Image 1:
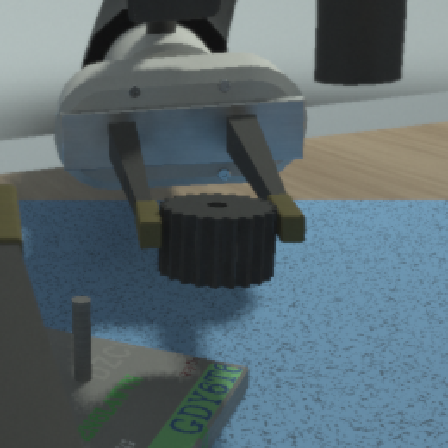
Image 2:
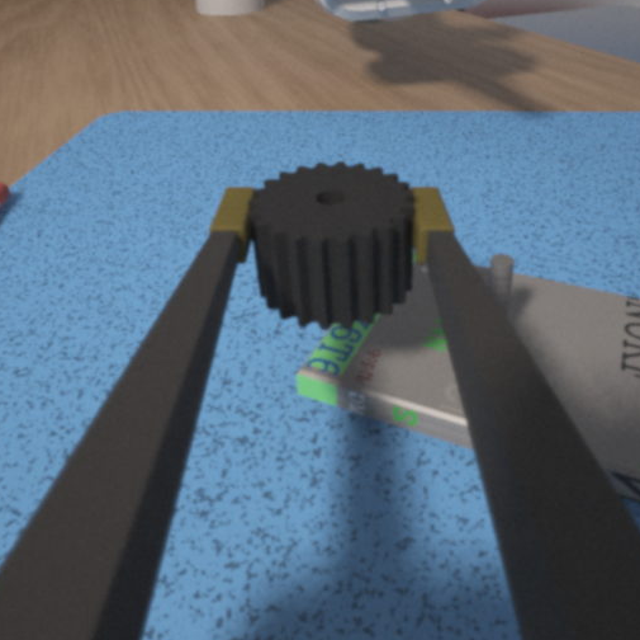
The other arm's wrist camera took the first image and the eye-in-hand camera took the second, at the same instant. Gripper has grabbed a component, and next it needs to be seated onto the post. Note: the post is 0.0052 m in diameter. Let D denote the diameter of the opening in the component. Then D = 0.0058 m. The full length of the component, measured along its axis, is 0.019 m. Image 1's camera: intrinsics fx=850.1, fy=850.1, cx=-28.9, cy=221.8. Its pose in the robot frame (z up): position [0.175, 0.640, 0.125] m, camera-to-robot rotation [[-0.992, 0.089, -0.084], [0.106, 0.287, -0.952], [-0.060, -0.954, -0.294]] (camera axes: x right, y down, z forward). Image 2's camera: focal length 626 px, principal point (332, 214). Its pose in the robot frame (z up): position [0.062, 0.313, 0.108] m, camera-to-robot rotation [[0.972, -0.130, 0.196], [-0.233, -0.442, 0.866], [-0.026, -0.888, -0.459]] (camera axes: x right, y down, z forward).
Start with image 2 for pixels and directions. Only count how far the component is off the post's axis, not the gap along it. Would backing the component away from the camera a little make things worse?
No

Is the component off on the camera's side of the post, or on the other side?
the camera's side

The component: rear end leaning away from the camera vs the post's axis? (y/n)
No

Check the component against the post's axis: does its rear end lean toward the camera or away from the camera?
Toward
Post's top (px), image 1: (81, 299)
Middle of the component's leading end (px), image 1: (214, 271)
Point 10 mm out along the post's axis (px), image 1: (80, 266)
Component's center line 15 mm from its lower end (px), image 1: (216, 220)
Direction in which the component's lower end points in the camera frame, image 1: [0.03, 0.97, 0.25]
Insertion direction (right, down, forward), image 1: [0.06, 0.95, 0.29]
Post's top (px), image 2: (502, 259)
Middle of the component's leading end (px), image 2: (335, 279)
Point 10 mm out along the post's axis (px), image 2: (507, 220)
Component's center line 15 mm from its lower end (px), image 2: (331, 217)
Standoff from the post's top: 3.5 mm
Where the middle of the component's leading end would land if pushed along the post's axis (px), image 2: (336, 293)
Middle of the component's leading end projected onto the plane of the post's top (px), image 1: (214, 282)
